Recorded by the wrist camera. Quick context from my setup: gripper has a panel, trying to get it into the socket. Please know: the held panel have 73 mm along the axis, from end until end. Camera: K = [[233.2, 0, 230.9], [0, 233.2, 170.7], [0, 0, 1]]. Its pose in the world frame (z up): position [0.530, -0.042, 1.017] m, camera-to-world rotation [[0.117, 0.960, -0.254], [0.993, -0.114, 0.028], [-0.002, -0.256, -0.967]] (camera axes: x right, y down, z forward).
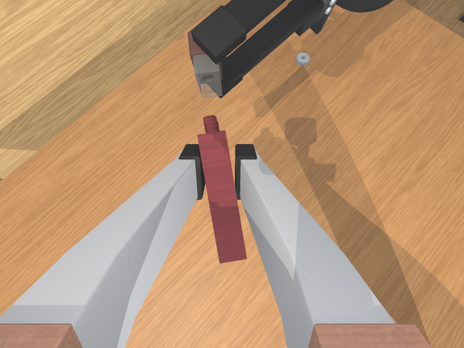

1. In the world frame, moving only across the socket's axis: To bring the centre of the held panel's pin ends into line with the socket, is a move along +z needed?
no
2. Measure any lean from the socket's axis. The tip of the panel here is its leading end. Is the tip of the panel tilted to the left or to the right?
The tip is tilted to the left.
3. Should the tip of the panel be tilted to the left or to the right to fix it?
The tip should be tilted to the right.
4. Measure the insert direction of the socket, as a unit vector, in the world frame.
[-0.99, 0.00, 0.15]
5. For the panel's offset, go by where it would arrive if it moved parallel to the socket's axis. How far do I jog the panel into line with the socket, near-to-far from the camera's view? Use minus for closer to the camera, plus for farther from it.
+5.9 mm
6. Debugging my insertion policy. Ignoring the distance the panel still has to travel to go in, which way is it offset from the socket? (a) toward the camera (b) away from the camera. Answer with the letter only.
a
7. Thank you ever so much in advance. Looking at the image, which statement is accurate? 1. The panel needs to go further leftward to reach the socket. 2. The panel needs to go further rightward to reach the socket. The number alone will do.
2
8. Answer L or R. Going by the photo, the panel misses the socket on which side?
L
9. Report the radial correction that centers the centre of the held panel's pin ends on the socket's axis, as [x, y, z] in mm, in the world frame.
[-0.9, 1.5, -5.9]
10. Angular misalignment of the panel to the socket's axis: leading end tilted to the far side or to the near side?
near side
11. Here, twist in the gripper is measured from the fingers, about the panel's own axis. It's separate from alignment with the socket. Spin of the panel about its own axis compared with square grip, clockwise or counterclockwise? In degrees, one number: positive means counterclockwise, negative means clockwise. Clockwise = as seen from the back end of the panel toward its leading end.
-0.5
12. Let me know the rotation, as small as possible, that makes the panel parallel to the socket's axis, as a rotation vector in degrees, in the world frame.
[0, -10, -3]
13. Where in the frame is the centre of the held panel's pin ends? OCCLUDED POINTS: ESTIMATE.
(210, 119)
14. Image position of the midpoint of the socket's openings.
(210, 86)
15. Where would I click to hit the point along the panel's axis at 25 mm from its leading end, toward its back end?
(218, 164)
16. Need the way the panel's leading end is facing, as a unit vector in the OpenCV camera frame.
[-0.17, -0.98, -0.06]
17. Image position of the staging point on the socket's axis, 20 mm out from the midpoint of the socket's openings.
(213, 119)
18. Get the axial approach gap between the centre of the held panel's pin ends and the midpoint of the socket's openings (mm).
22.1
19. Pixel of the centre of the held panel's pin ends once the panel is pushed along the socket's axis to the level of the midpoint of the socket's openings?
(206, 81)
